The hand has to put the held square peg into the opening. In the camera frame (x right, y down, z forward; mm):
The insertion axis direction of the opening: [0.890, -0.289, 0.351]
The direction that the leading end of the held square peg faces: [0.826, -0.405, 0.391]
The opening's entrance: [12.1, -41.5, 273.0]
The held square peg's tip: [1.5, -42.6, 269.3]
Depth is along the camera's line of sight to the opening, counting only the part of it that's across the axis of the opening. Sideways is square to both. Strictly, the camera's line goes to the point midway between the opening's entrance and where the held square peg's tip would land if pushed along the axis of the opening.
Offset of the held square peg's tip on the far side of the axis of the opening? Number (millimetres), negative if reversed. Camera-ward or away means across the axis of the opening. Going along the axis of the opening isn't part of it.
+0.6
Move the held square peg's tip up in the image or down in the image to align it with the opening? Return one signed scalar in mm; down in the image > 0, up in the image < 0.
+4.3
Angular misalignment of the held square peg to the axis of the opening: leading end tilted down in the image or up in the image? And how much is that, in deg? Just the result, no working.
7 degrees up
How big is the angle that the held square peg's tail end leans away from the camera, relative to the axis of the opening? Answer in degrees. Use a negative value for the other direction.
-4
